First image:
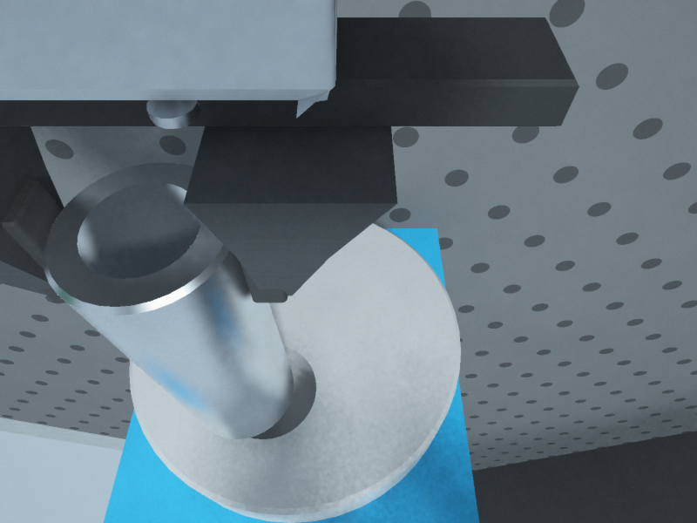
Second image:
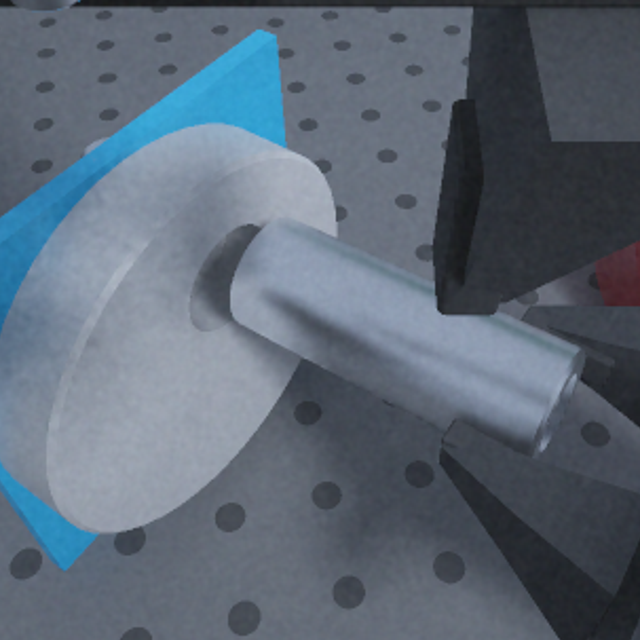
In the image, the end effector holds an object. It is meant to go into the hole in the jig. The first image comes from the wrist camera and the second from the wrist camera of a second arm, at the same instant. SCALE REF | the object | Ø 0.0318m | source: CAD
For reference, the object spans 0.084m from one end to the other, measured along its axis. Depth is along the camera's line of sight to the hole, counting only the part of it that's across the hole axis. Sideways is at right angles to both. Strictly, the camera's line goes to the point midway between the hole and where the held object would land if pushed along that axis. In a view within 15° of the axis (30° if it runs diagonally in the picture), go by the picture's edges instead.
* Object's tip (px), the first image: (243, 387)
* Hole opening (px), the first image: (268, 389)
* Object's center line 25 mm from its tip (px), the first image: (225, 358)
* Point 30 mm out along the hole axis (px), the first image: (253, 352)
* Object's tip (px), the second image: (268, 271)
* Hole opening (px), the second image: (230, 278)
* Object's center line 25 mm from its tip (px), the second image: (344, 308)
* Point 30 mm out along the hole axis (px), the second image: (319, 327)
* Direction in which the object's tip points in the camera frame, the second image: [-0.84, -0.37, 0.40]
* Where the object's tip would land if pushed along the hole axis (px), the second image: (244, 258)
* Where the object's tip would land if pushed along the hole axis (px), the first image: (248, 395)
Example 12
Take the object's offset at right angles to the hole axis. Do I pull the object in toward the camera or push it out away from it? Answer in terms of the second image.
Pull it in toward the camera, 1.5 mm.
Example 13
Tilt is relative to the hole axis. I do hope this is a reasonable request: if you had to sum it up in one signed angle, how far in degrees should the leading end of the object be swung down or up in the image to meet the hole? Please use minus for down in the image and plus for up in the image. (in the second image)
+2°
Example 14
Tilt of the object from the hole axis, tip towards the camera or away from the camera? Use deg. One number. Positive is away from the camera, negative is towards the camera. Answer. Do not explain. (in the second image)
1
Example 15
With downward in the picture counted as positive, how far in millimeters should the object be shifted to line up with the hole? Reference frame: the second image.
+6.6 mm
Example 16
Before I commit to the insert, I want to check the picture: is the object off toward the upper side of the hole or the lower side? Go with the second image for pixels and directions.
It's off toward the upper side in the picture.
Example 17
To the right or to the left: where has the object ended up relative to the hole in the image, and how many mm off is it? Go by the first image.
To the left, 6.6 mm
